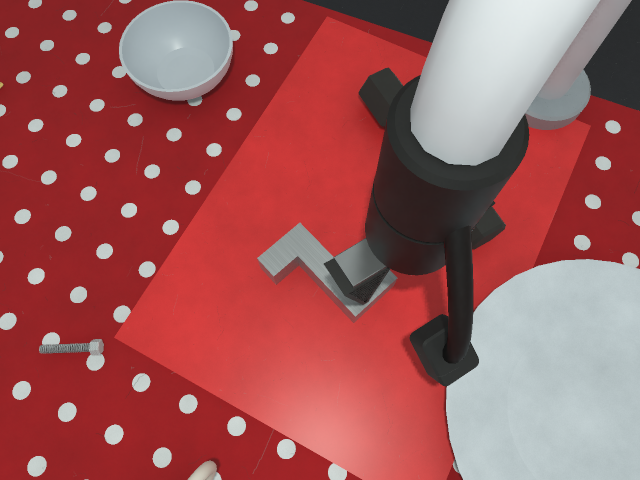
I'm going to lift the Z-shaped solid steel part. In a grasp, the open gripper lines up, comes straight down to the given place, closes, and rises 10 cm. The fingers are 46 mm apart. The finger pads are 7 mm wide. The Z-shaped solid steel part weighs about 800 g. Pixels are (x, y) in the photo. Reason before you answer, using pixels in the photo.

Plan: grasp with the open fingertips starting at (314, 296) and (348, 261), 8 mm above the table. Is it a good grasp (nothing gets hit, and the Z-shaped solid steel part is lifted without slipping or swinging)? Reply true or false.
Way in: clear.
The fingers overlap it by 21 mm from their tips.
Width at the pads: 23 mm
Once gripped, the pads press on it head-on.
Weight: about 800 g
Center of mass: (326, 272), 6 mm horizontally from the middle of where it's gripped
The pads can hold that.
Answer: true
